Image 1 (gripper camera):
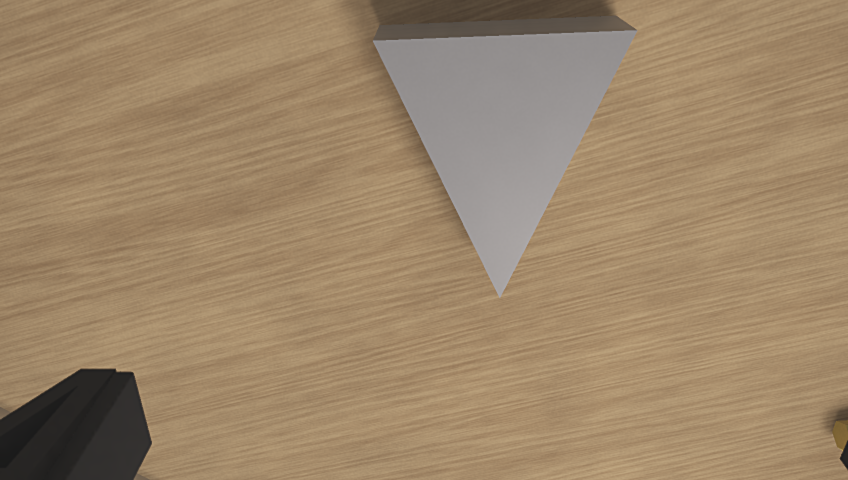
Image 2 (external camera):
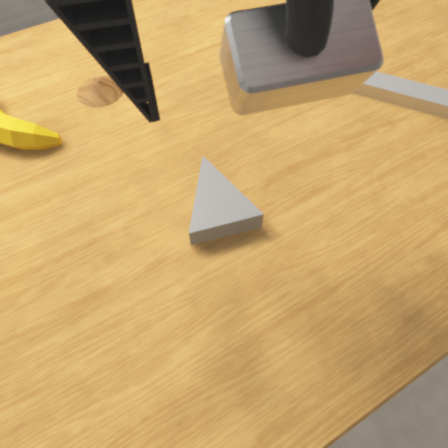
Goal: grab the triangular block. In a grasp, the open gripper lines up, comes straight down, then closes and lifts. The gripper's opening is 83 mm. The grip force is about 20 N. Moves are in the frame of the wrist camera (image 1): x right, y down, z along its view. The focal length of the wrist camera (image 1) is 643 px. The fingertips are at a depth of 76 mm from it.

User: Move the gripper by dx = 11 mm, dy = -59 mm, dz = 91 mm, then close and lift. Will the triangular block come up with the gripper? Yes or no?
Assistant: Yes
